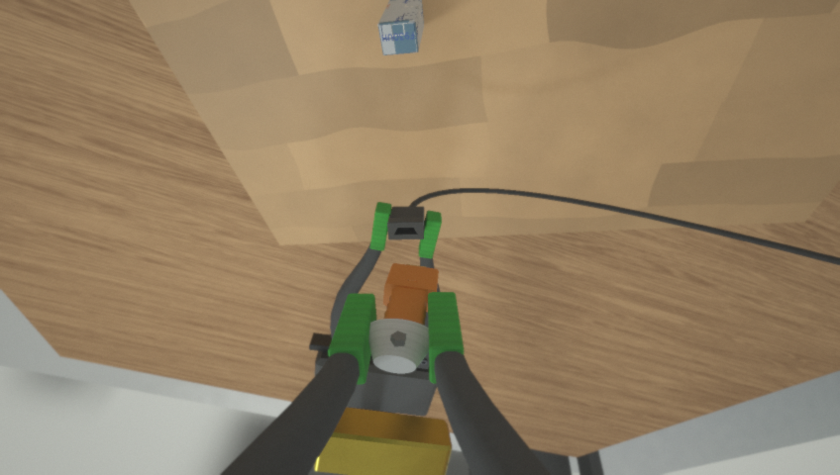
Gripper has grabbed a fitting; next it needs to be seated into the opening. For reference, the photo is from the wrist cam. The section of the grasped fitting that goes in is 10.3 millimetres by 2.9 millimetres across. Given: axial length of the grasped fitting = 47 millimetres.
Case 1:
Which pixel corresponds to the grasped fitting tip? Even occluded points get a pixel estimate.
(416, 268)
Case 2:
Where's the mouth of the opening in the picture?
(405, 231)
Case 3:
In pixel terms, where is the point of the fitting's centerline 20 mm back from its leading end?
(409, 300)
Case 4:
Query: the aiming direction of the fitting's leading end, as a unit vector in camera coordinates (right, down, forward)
[0.10, -0.39, 0.91]
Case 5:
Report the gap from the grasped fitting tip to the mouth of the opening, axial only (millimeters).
48.9 mm
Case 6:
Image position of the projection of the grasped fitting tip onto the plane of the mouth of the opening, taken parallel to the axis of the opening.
(419, 220)
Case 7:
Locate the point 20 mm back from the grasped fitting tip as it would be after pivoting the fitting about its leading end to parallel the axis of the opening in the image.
(413, 300)
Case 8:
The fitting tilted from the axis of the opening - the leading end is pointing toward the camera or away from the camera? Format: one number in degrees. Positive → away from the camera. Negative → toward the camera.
-1
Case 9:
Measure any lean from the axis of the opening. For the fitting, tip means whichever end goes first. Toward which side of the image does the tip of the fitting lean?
Right
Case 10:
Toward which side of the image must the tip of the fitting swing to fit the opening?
Left
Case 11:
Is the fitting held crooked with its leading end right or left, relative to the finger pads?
Right
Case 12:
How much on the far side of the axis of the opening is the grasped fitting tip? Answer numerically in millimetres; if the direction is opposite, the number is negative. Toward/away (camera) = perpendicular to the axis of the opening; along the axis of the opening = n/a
-6.3
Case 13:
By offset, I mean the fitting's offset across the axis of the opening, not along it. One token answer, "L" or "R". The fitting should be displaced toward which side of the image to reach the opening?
L
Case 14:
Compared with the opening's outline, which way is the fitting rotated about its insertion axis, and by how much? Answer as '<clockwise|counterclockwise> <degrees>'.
clockwise 7
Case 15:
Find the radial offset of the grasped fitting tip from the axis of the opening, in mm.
8.6 mm
